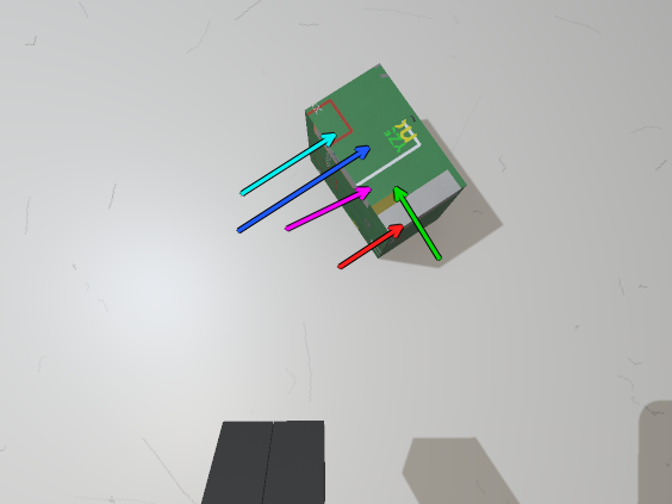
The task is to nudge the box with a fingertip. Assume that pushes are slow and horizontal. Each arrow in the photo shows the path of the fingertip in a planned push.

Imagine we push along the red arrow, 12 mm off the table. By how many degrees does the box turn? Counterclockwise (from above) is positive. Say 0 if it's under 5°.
36
